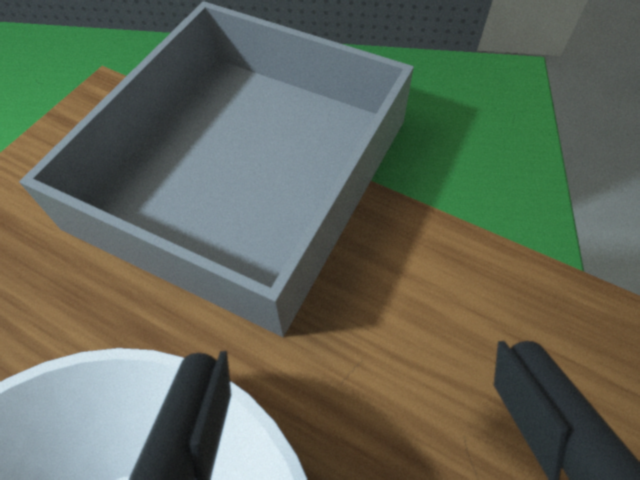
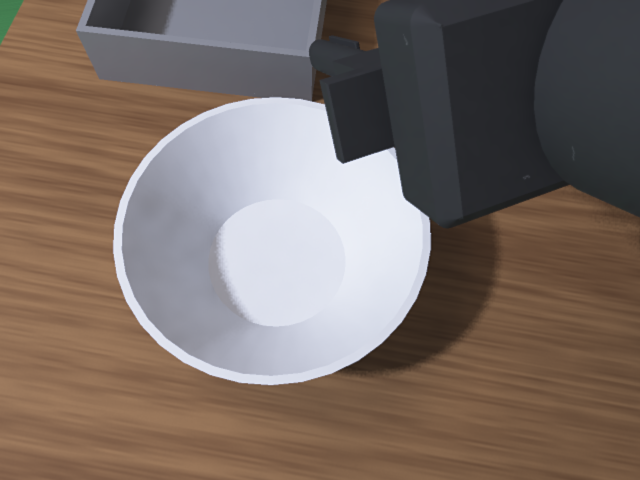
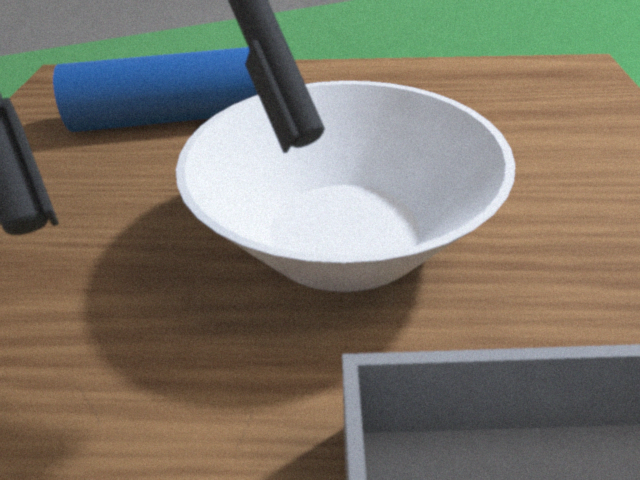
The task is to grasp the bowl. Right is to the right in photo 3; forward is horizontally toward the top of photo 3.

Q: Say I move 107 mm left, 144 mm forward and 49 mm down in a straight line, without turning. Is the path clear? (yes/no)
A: yes
